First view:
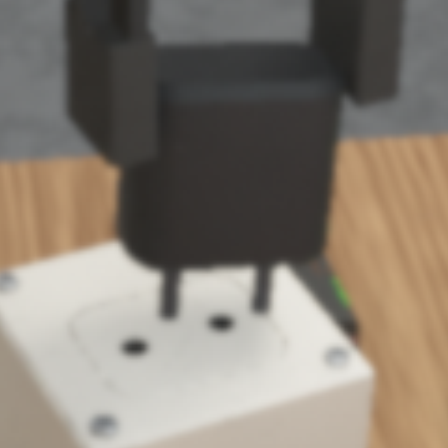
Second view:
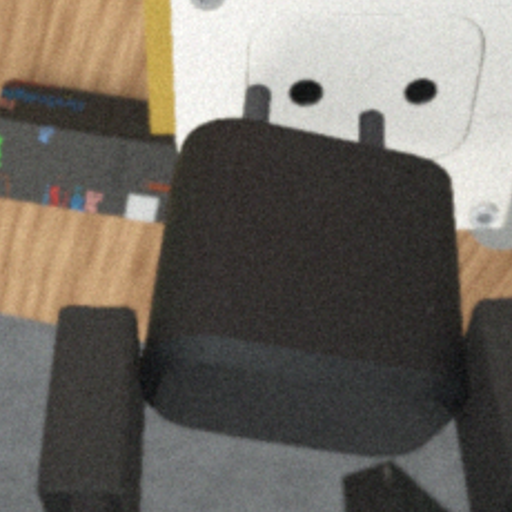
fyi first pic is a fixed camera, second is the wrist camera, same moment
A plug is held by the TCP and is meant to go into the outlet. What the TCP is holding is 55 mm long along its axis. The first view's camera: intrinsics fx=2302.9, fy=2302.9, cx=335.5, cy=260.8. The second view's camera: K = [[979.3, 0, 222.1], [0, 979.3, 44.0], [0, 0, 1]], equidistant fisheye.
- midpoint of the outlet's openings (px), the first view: [178, 335]
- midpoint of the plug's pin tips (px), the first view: [214, 314]
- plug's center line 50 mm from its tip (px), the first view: [233, 86]
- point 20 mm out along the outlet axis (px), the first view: [180, 254]
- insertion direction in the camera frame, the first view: [-0.07, 0.80, 0.60]
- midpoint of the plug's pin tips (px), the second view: [315, 103]
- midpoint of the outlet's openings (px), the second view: [363, 92]
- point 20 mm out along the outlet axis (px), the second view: [379, 176]
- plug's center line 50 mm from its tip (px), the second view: [302, 381]
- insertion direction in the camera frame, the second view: [-0.01, -0.58, 0.81]
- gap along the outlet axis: 2.4 mm
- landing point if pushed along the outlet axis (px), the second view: [314, 94]
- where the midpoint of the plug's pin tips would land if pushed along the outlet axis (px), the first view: [214, 323]
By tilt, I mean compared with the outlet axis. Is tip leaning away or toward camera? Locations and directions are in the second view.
toward
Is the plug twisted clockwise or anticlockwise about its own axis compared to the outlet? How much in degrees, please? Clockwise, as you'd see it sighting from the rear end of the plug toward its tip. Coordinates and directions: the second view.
clockwise, 13 deg
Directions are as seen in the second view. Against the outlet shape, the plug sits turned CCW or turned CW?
CW
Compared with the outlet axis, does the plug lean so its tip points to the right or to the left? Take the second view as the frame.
right
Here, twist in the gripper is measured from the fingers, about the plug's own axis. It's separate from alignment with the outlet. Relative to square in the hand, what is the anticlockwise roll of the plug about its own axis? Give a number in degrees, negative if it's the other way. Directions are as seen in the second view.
-13
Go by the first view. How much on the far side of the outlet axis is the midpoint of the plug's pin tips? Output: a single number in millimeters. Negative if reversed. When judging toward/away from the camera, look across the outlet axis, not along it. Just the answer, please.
+4.1
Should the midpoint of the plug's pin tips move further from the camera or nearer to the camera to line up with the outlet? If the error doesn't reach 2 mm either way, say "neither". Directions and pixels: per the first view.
nearer
